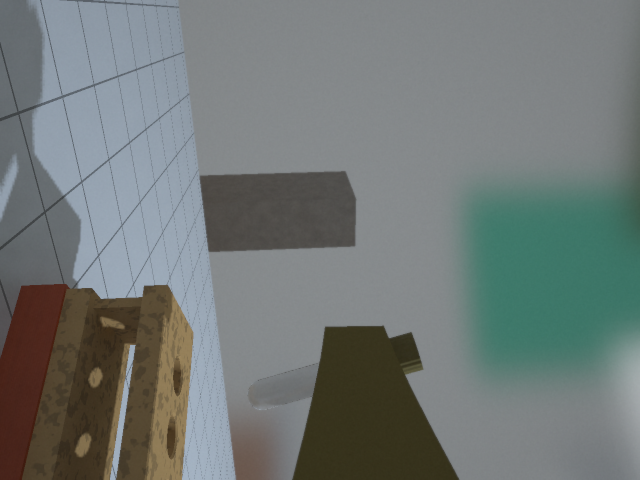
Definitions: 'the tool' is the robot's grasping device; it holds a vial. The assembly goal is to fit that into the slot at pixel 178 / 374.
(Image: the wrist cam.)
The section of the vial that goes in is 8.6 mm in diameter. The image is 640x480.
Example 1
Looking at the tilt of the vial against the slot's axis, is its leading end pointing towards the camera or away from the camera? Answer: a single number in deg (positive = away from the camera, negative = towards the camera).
12
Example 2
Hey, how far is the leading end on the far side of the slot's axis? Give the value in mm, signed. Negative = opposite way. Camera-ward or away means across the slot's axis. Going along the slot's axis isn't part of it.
-9.8
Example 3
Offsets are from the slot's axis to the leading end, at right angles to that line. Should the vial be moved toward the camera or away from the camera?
away from the camera
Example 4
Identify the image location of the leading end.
(248, 398)
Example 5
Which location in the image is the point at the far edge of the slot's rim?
(182, 375)
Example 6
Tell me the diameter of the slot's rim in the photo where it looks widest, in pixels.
38 px
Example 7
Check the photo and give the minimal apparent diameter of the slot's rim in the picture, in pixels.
9 px
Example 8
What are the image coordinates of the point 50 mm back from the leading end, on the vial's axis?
(416, 350)
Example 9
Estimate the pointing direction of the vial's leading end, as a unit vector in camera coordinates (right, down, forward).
[-0.95, 0.29, 0.09]
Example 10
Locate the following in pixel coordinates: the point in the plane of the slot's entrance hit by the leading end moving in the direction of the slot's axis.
(169, 402)
